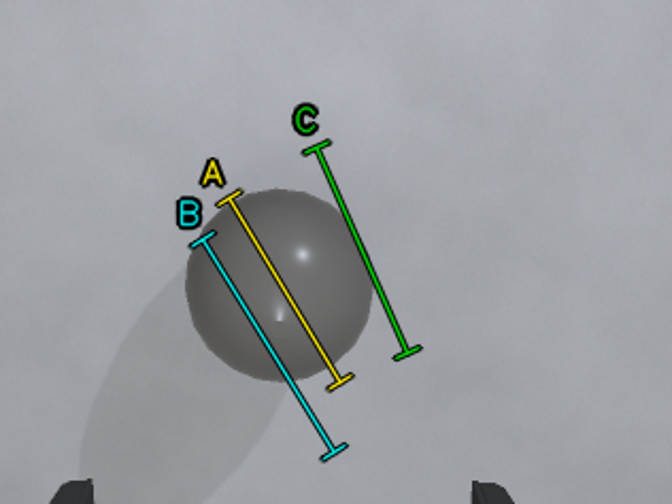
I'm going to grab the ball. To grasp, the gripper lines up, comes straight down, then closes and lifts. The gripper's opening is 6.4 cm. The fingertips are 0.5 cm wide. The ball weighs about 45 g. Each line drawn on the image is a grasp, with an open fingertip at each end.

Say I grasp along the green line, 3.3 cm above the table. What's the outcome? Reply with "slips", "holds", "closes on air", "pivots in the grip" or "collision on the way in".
slips
